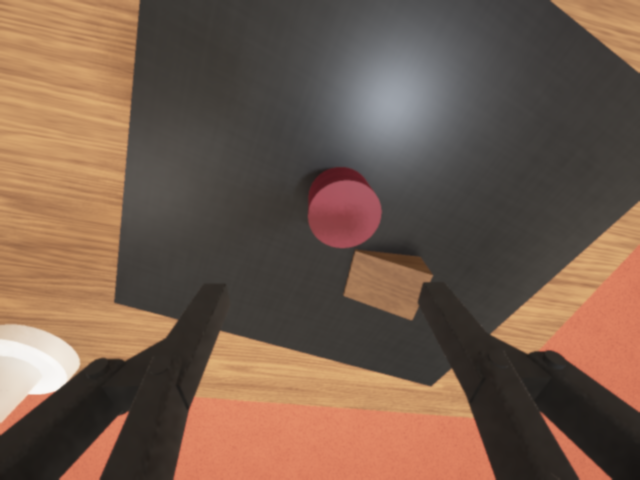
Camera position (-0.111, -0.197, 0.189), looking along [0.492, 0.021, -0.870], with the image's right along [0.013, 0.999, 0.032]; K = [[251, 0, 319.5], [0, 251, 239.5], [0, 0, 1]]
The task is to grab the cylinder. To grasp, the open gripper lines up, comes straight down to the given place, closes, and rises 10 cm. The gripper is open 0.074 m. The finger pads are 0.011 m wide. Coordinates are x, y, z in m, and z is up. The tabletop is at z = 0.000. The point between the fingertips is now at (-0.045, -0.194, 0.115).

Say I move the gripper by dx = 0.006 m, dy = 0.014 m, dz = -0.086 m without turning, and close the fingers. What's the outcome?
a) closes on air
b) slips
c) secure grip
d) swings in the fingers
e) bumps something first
c

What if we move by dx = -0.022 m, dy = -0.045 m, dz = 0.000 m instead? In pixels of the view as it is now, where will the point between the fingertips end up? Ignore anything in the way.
(191, 248)

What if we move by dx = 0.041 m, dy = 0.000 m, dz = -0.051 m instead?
(321, 289)

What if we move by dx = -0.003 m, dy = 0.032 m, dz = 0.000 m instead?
(407, 285)

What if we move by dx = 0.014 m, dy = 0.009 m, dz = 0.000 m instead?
(347, 319)

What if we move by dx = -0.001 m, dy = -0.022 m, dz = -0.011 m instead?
(272, 276)

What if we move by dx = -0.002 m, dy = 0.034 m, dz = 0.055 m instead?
(513, 470)

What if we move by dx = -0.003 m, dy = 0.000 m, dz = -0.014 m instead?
(324, 265)
